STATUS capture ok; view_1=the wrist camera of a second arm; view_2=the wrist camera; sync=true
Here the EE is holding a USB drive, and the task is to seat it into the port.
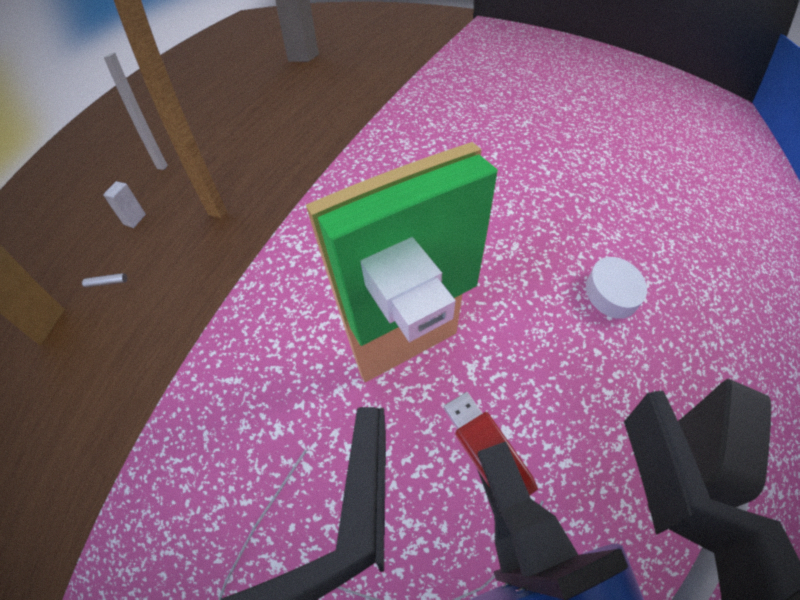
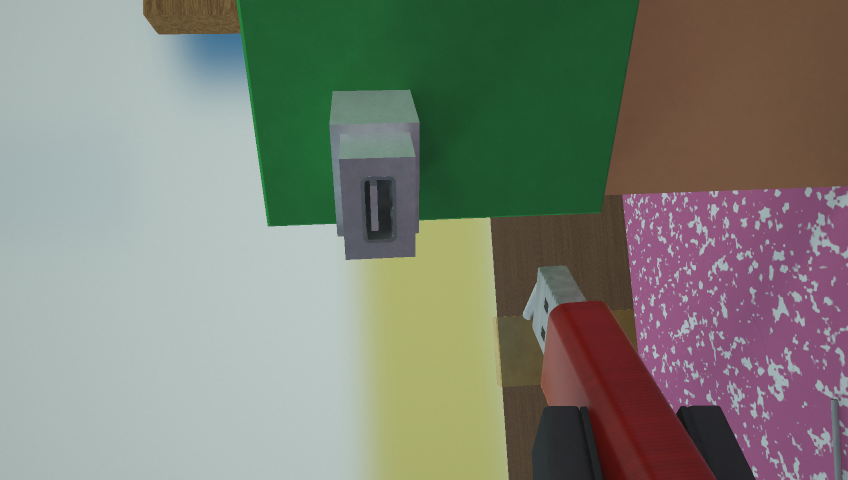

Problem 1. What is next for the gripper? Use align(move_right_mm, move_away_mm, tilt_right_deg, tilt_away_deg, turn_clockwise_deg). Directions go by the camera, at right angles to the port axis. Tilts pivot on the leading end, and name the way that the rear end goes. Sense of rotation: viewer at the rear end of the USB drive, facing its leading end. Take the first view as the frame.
align(10.5, -23.8, 0, 0, 1)
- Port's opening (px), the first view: [432, 321]
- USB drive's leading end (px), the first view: [455, 399]
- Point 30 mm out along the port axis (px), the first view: [474, 381]
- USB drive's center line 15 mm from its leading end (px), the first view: [474, 428]
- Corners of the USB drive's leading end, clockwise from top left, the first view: [443, 405], [467, 391], [466, 394], [443, 408]
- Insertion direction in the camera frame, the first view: [-0.49, -0.71, 0.50]
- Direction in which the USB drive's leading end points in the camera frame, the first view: [-0.49, -0.71, 0.50]
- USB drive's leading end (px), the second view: [548, 297]
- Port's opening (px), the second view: [379, 210]
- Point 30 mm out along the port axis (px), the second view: [387, 304]
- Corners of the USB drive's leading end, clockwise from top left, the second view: [537, 266], [566, 264], [558, 325], [531, 327]
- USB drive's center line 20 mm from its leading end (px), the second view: [592, 386]
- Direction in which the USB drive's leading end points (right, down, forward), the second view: [-0.10, -0.50, 0.86]
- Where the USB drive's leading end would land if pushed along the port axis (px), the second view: [511, 220]
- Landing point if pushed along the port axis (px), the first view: [424, 354]
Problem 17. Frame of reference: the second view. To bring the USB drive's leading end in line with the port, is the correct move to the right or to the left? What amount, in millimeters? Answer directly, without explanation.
23.8 mm left
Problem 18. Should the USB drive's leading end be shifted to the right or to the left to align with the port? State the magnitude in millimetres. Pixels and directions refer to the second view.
23.8 mm left
